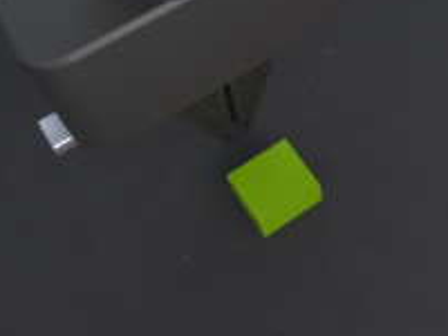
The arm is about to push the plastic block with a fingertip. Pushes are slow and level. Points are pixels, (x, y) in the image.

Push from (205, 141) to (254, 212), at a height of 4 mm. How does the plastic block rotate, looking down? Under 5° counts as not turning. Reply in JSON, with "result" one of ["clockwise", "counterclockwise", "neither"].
{"result": "counterclockwise"}
